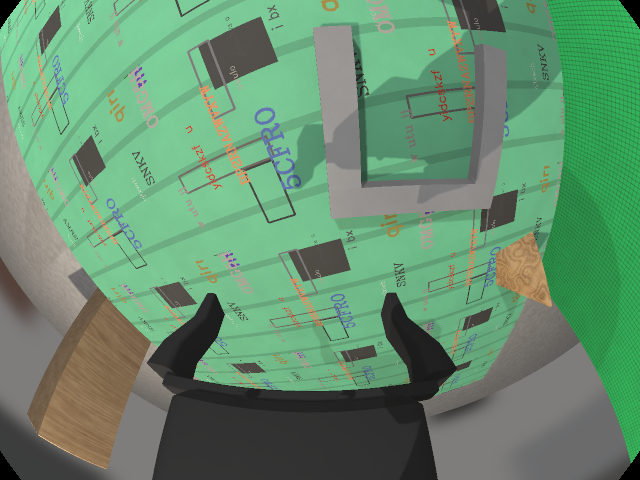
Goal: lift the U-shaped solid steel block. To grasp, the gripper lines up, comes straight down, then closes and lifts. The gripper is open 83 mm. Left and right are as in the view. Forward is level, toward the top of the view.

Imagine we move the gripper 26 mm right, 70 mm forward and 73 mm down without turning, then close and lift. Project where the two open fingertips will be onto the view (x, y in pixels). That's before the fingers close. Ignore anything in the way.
(277, 133) and (408, 135)

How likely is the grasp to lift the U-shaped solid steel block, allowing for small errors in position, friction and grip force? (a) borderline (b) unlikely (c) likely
a

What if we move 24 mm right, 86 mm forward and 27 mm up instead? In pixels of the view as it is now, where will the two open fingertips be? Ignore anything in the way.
(192, 134) and (528, 150)

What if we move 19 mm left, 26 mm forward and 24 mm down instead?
(191, 237) and (343, 235)

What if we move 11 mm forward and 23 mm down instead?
(227, 261) and (377, 259)

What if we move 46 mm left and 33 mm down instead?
(175, 263) and (295, 264)

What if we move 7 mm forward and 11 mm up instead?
(210, 312) and (390, 313)

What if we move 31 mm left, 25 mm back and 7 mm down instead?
(192, 318) and (321, 324)

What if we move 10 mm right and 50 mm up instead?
(215, 398) and (429, 394)

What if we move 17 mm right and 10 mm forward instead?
(246, 293) and (418, 289)
